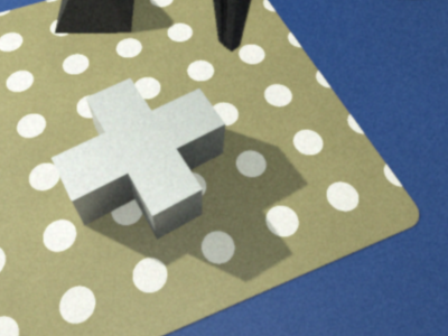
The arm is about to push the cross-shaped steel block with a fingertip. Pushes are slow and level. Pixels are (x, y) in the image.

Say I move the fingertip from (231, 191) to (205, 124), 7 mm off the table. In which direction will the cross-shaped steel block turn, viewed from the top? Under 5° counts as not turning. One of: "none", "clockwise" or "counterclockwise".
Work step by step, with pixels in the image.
In the image, it goes mostly up.
The center of mass is at (143, 155). Projected to the push's height, it's at (144, 163).
The push's line passes right of the center of mass.
Pushing up, right of the center of mass, turns it counterclockwise.
Answer: counterclockwise
